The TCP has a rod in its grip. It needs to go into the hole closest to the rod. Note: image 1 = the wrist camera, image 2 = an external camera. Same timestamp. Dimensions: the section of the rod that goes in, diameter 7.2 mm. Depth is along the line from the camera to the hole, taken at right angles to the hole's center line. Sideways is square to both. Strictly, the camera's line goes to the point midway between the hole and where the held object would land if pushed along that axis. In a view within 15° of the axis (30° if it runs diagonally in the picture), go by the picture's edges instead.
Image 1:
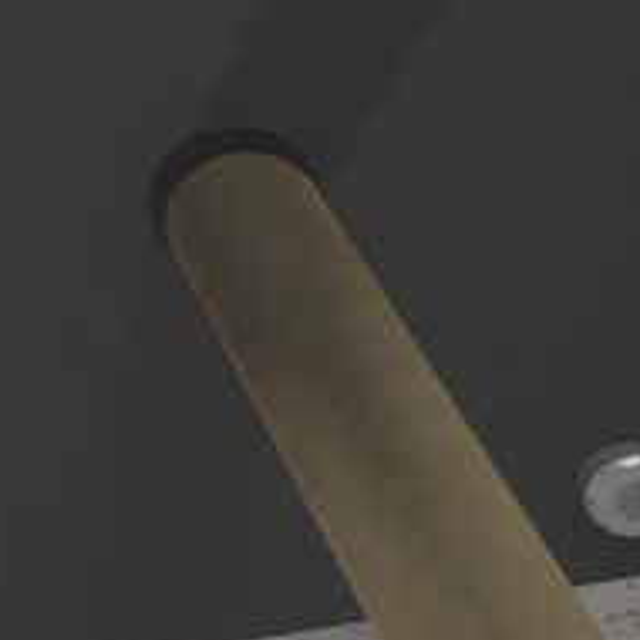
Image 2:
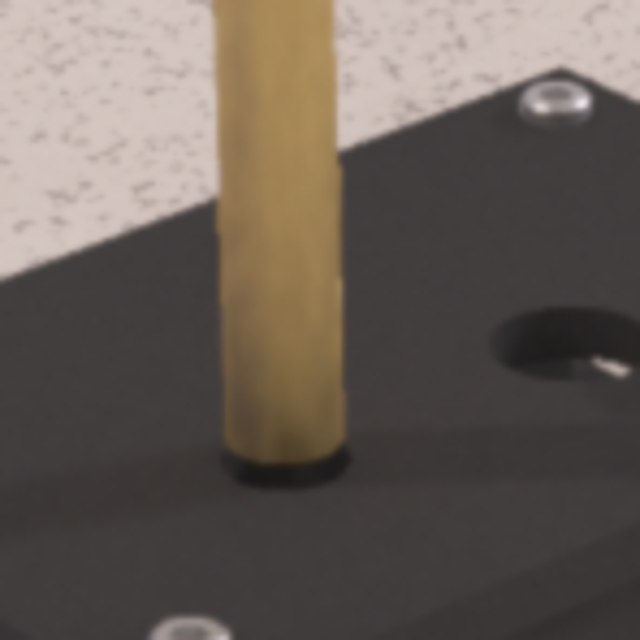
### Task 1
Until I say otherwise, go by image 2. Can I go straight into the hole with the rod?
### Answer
Yes. It's lined up and straight, so guide it straight in.
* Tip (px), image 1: (243, 219)
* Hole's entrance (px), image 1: (232, 199)
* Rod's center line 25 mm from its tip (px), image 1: (438, 553)
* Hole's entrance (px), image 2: (285, 460)
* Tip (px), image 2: (284, 436)
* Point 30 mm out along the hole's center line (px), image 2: (274, 7)
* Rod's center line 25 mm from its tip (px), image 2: (275, 59)
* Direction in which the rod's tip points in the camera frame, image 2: [0.02, 0.85, 0.52]
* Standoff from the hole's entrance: 1.7 mm
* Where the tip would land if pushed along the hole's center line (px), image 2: (285, 461)
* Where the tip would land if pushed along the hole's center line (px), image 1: (233, 200)
